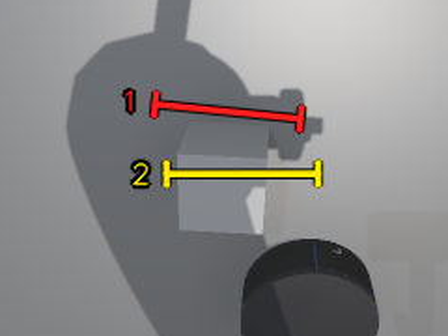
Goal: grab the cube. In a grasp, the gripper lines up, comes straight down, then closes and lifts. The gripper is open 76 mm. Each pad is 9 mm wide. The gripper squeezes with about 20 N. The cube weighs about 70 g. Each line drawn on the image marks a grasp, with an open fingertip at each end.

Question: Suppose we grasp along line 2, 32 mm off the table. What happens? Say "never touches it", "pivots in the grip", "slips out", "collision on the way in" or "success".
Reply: success
